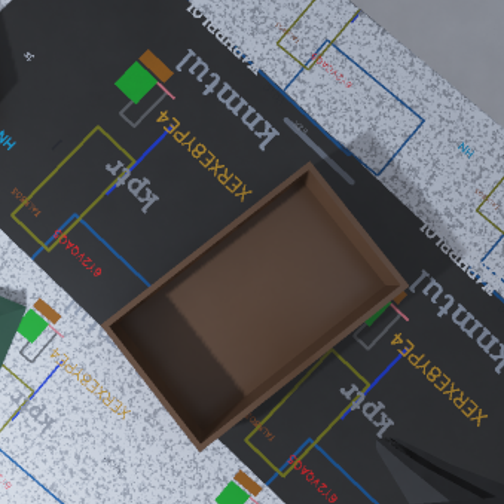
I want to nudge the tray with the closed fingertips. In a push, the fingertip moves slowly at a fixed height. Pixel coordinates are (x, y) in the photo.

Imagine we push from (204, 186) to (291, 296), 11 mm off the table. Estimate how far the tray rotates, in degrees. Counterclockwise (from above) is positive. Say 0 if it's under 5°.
-30
